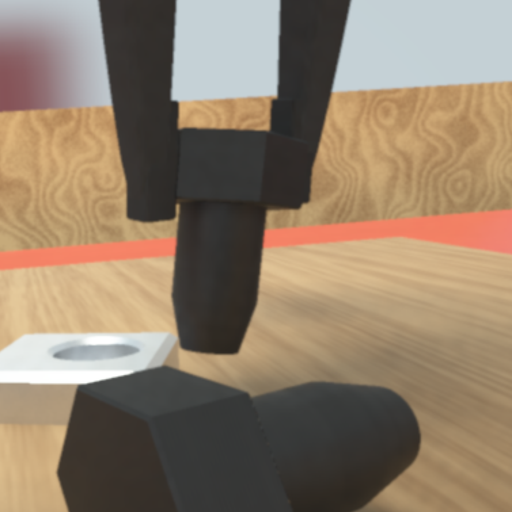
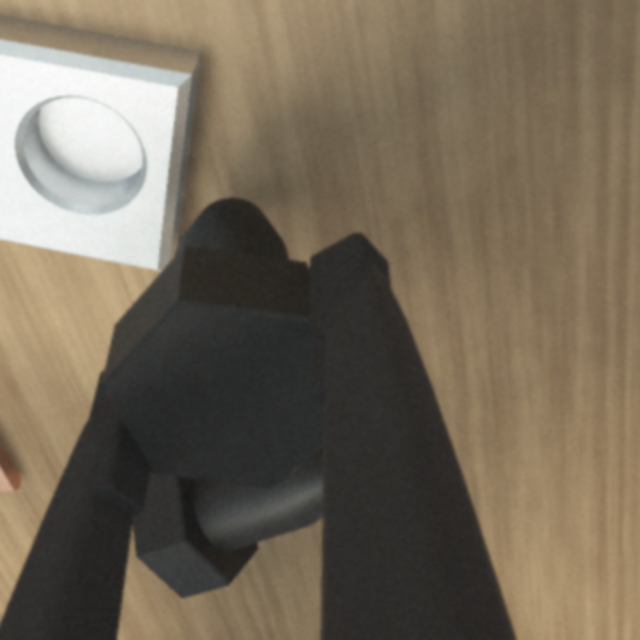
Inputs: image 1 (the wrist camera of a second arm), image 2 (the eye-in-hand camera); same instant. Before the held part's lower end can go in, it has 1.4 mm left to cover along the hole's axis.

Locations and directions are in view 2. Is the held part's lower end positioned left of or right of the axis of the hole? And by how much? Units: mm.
30 mm right
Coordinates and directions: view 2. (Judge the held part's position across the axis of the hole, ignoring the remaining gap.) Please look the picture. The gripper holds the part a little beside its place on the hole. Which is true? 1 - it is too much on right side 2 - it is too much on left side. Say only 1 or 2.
1
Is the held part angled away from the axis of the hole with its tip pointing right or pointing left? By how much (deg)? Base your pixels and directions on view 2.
5° left
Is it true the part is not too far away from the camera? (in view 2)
No
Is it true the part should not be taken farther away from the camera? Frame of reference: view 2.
Yes
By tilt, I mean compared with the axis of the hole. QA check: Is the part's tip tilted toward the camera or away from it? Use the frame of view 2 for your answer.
The tip is tilted 8° away from the camera.
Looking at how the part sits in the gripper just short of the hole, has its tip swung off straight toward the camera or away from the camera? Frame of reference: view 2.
Its tip has swung 8° away from the camera.
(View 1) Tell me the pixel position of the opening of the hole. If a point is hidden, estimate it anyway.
[95, 348]
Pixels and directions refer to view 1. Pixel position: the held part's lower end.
[209, 350]
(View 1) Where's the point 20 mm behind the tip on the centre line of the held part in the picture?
[217, 263]
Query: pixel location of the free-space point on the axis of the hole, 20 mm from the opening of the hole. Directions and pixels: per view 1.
[90, 269]
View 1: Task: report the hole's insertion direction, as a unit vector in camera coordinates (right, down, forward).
[0.07, 0.97, 0.24]
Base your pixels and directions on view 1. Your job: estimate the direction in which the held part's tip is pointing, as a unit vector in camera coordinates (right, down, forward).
[-0.07, 0.99, 0.16]
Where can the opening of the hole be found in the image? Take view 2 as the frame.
[80, 157]
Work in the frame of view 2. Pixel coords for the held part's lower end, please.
[232, 230]
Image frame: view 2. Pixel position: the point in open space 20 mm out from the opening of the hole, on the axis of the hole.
[44, 219]
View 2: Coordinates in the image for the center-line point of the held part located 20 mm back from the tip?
[230, 290]
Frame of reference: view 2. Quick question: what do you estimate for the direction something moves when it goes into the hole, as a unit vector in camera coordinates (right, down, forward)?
[0.16, -0.56, 0.81]
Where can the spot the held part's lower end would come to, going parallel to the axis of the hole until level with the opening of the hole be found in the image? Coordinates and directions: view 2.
[233, 226]
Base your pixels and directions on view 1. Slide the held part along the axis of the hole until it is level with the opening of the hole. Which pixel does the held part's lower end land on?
[209, 356]
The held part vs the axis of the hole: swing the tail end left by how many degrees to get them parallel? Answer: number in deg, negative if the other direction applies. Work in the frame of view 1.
8
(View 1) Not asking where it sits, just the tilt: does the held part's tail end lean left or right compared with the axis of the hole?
Right
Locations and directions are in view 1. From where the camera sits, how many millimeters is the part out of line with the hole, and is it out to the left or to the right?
27 mm, to the right
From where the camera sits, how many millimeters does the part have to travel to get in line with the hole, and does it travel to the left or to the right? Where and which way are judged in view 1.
27 mm, to the left
